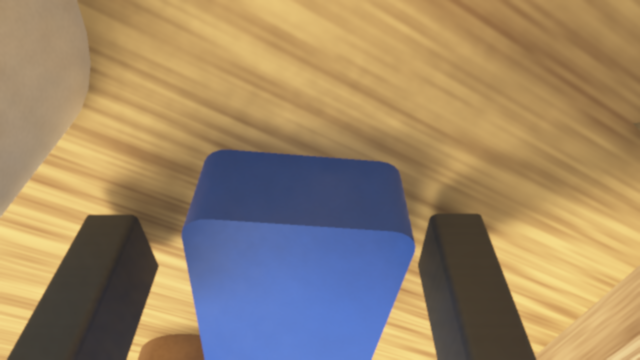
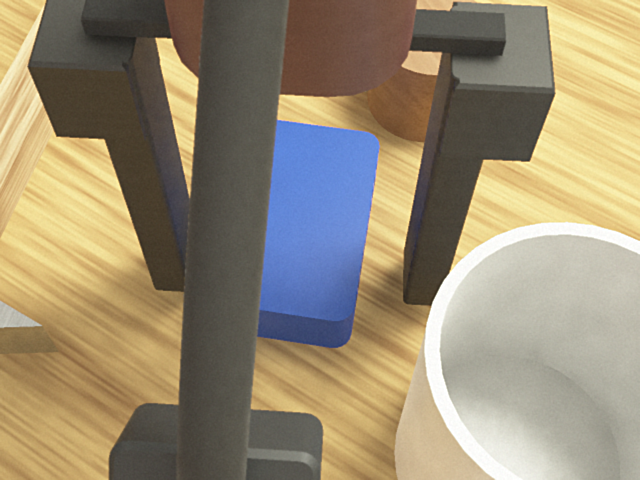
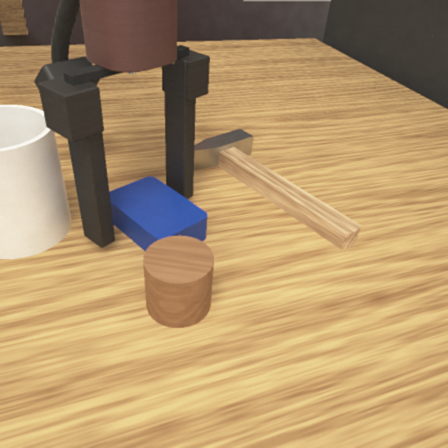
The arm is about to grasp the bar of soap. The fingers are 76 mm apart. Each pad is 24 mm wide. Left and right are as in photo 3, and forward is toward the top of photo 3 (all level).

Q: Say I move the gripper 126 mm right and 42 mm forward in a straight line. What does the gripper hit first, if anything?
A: The bar of soap
